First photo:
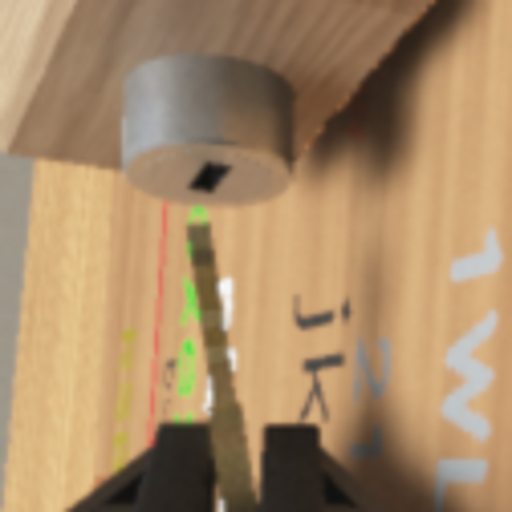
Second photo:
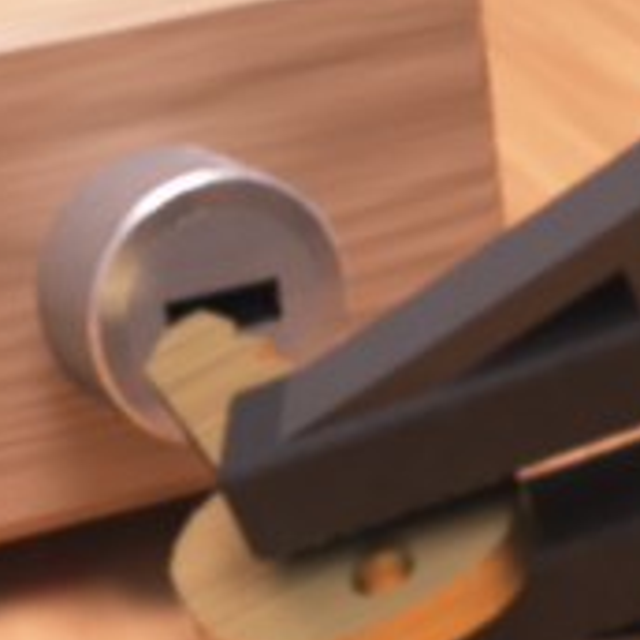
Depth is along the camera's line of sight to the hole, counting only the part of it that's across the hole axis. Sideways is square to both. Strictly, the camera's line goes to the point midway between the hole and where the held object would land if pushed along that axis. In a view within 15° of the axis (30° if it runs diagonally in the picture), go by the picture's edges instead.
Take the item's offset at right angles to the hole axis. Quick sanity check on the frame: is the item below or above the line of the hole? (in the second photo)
Below
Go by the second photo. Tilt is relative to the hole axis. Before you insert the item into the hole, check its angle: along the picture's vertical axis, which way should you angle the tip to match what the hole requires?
Down
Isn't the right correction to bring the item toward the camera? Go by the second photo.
No
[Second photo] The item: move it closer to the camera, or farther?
Farther
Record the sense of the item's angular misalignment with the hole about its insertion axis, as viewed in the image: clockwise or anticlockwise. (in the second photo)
anticlockwise
